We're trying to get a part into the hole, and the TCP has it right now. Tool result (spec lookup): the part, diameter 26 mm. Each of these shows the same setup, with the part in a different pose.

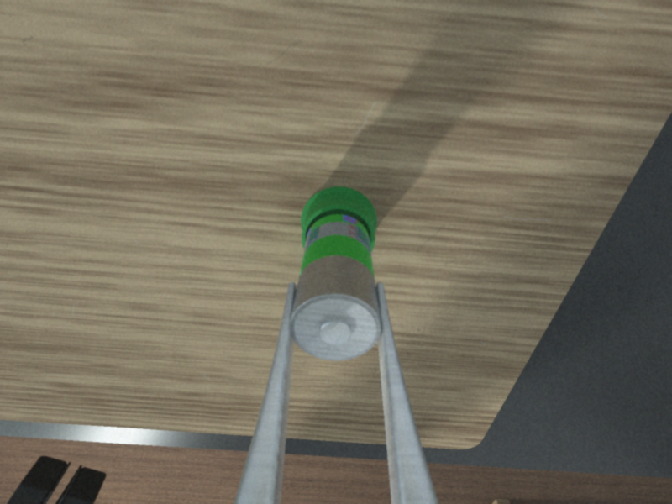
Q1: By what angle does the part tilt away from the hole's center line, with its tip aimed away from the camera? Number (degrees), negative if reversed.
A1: 0
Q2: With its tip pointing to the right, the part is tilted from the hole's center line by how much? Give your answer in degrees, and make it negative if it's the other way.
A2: 0
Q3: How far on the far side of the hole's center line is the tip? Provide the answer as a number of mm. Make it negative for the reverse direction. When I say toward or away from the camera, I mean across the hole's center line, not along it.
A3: -0.6
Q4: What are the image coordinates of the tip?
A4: (337, 242)

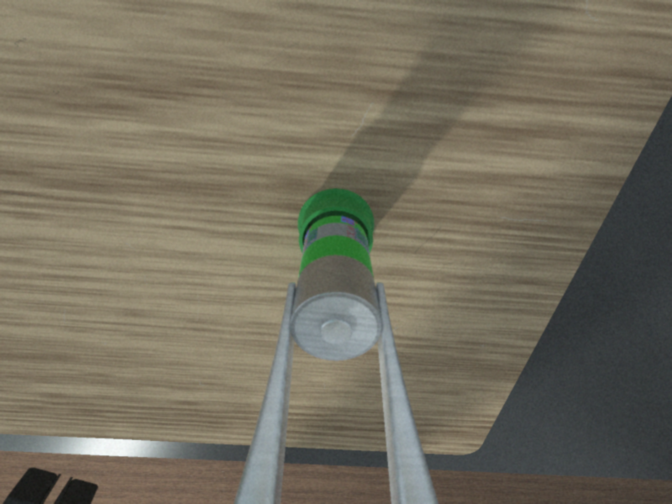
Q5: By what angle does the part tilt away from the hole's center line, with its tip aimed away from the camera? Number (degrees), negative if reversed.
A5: 0
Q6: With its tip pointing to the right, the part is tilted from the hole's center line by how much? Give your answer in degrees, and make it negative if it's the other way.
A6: 0
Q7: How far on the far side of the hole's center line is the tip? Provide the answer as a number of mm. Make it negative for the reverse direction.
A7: 0.0
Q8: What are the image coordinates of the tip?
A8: (336, 244)

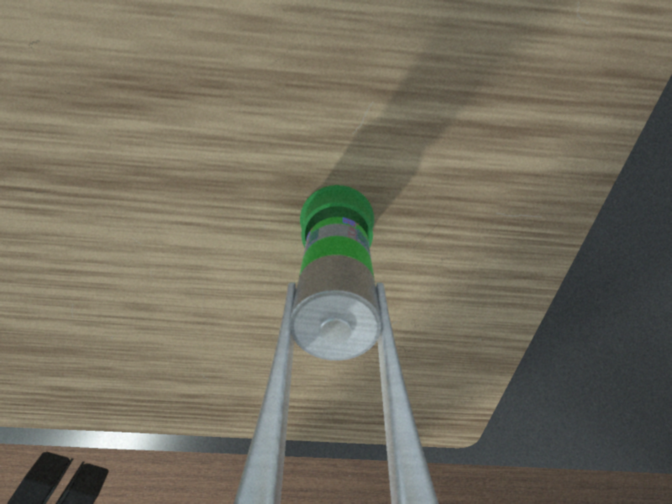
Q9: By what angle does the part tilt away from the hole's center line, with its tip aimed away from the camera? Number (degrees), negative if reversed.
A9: 1
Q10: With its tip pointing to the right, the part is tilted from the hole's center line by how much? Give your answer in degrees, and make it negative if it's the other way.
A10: 1
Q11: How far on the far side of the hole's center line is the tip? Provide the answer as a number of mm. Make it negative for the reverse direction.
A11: 0.3
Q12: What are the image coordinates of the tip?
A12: (337, 245)
